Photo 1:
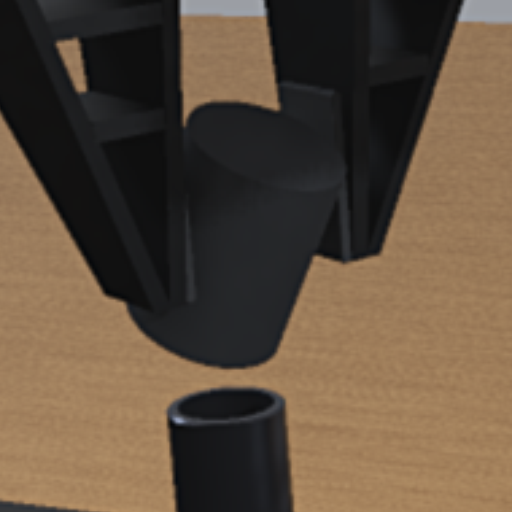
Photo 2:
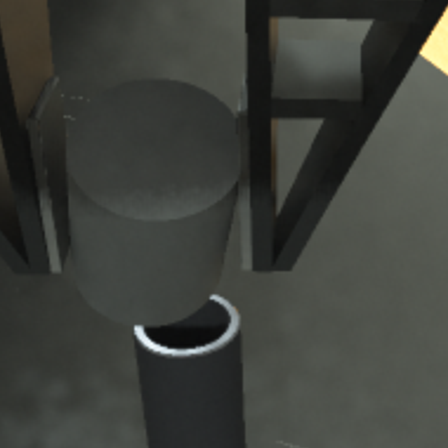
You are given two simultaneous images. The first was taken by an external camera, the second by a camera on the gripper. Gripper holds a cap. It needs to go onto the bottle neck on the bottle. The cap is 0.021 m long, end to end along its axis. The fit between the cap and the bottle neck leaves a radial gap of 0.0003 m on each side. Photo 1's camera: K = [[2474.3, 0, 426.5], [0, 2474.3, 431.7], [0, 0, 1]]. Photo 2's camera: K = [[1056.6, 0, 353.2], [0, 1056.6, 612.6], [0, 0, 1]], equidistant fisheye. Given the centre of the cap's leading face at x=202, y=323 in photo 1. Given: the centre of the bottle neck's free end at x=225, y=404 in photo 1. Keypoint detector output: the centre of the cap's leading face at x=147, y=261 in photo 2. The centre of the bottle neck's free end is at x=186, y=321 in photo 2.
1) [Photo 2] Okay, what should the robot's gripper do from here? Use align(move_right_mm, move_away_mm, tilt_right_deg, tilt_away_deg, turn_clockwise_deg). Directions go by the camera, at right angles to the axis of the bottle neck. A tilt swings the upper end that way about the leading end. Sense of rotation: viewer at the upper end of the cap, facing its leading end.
align(3.6, 1.5, -5, 26, 0)
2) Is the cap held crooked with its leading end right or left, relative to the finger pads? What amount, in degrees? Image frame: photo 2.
Left, 9.6°
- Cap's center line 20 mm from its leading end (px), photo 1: x=265, y=150
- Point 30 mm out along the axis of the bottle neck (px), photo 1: x=200, y=111
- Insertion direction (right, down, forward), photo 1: [0.05, 0.94, 0.33]
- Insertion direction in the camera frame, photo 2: [-0.04, 0.59, 0.80]
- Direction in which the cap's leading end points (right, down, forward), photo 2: [-0.21, 0.19, 0.96]
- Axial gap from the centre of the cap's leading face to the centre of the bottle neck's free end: 10 mm
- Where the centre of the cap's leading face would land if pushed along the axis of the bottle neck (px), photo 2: x=154, y=333
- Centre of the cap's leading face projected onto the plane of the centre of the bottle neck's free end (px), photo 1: x=210, y=416
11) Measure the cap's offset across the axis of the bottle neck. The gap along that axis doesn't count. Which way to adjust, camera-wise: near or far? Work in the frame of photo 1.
Far.
